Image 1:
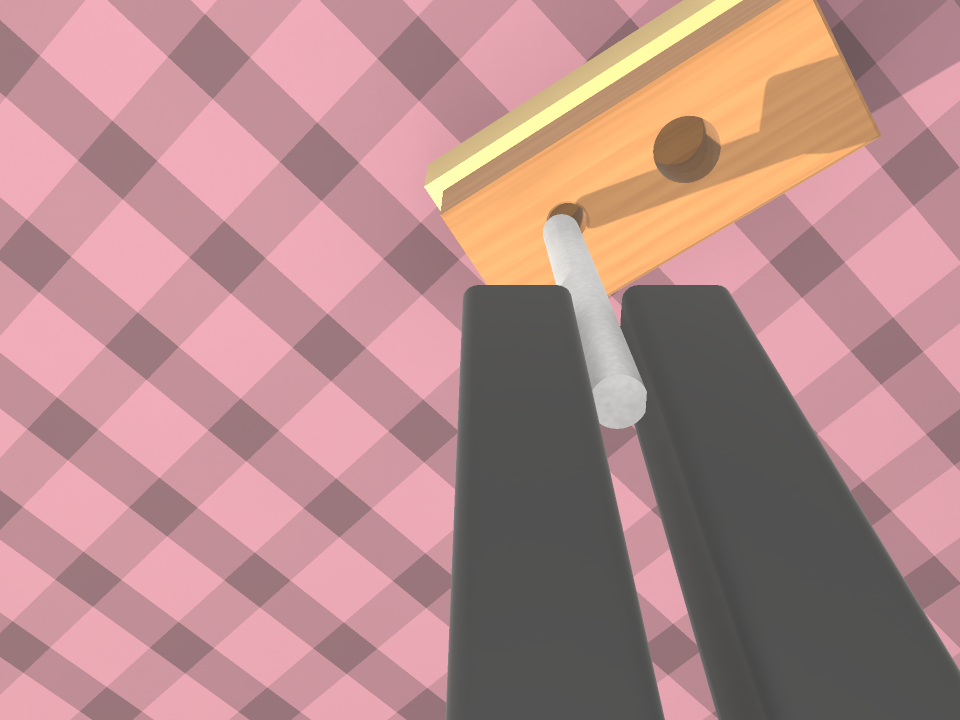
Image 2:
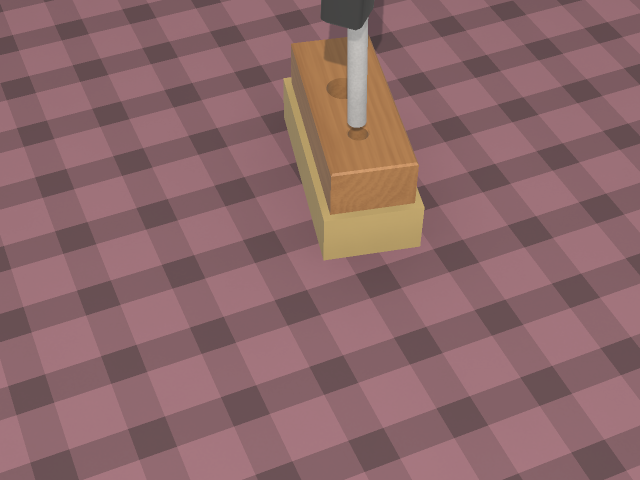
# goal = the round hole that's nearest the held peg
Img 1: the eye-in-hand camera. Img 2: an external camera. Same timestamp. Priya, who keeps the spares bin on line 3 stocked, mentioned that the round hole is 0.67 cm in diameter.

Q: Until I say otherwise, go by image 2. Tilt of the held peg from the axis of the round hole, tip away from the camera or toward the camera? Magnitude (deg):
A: 1° toward

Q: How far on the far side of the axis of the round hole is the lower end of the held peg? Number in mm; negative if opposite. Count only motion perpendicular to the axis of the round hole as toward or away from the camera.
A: -1.6

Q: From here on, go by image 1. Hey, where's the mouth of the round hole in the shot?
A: [568, 222]

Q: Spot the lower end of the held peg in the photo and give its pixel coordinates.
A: [561, 232]

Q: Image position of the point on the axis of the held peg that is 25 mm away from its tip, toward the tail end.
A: [576, 276]

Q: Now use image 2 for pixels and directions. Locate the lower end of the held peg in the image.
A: [356, 121]

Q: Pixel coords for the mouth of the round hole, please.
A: [358, 132]

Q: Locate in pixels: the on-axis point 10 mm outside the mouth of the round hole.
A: [359, 109]

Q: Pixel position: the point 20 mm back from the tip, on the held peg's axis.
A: [357, 71]

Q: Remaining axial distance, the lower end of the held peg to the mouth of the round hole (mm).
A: 6.2 mm

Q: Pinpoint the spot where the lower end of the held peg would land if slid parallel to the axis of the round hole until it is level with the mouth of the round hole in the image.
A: [356, 135]

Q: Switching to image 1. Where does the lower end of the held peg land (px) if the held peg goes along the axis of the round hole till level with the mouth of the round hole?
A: [558, 222]
